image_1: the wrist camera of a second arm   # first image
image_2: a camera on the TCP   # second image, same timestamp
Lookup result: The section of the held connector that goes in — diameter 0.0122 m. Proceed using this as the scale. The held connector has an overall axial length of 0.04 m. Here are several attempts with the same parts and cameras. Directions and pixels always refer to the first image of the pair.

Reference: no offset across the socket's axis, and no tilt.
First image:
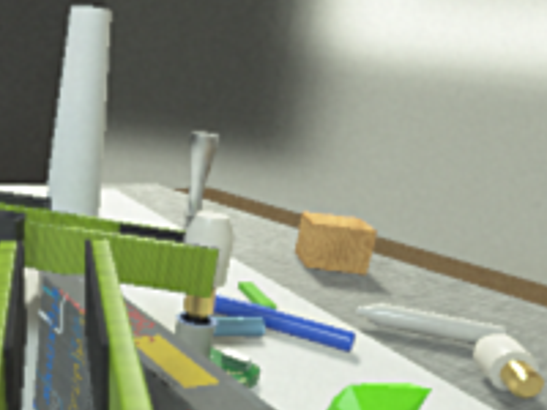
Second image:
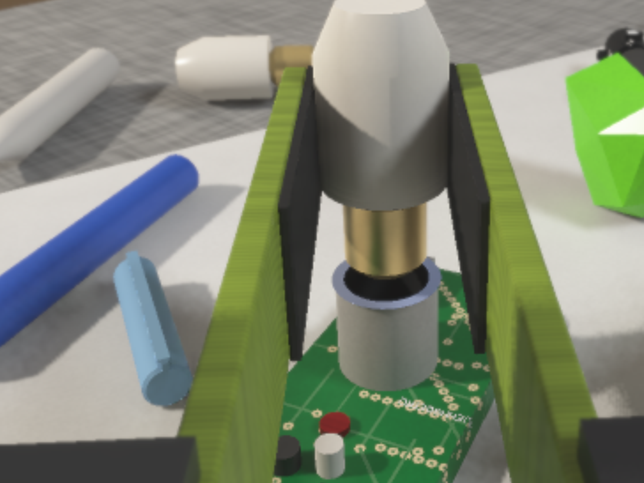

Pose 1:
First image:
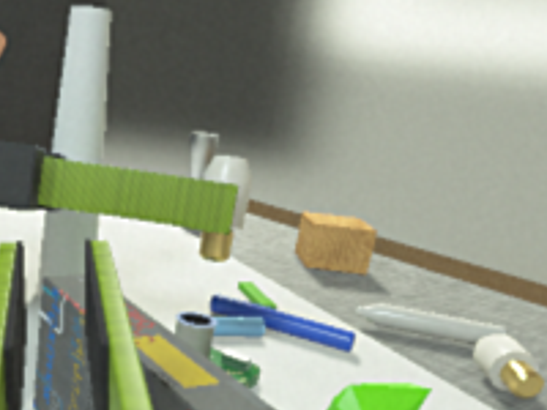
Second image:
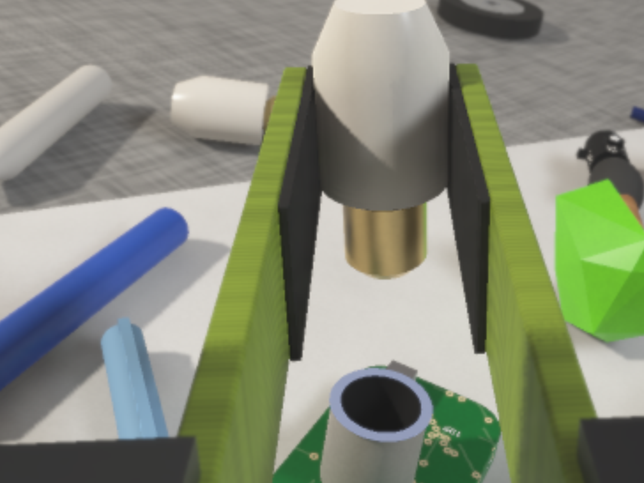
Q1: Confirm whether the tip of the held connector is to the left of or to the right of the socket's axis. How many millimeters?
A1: 3 mm right

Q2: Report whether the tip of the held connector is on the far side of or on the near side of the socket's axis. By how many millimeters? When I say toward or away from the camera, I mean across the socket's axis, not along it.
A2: 3 mm to the far side

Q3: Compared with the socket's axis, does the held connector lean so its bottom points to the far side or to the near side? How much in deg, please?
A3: 10° to the near side

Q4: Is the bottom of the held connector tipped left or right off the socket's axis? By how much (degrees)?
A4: 1° left

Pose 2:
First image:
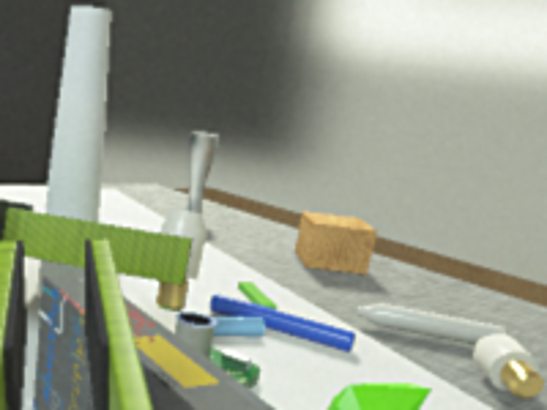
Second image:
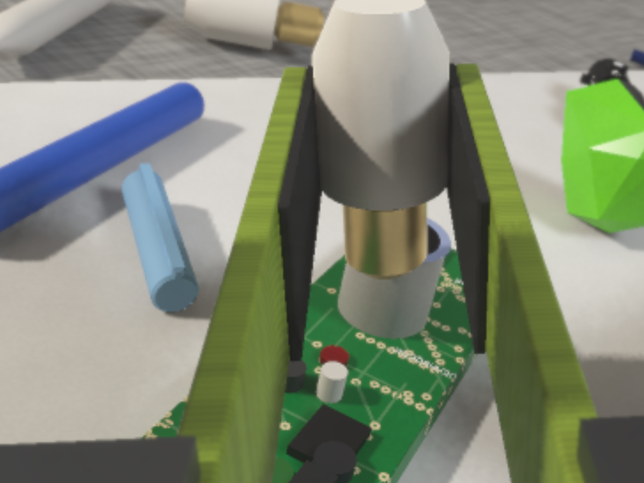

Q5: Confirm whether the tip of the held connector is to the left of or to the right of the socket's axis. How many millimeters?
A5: 11 mm left

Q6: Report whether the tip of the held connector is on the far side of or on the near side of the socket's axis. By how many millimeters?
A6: 3 mm to the far side

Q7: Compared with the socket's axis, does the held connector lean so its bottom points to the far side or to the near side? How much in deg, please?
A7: 13° to the near side

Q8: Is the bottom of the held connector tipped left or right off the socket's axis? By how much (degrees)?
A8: 2° left

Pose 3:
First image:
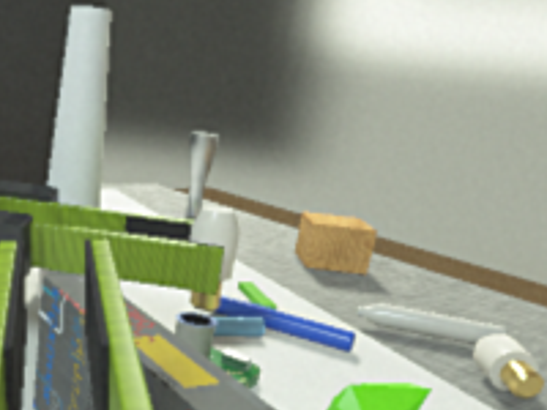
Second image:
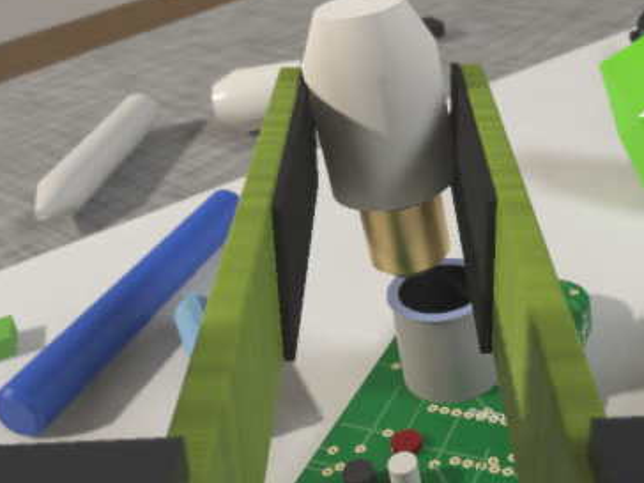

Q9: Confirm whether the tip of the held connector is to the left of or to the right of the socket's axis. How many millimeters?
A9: 2 mm right

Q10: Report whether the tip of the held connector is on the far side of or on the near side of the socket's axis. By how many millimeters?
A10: 4 mm to the far side

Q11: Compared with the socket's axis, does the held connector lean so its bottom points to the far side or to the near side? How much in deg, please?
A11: 2° to the near side

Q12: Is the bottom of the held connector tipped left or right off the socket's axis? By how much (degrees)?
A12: 1° right

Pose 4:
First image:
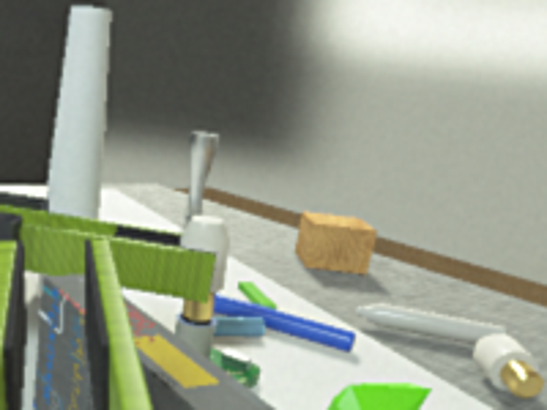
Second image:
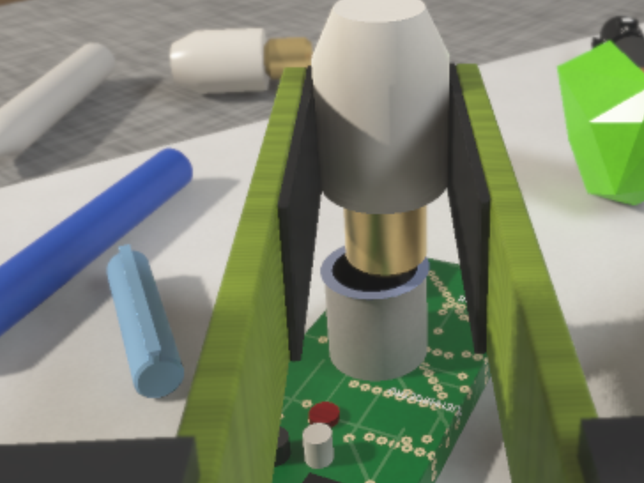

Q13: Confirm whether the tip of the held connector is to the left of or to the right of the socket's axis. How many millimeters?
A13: 0 mm

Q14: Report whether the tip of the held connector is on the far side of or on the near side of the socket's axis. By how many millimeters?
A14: 2 mm to the near side

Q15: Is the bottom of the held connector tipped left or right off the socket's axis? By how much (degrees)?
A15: 3° right
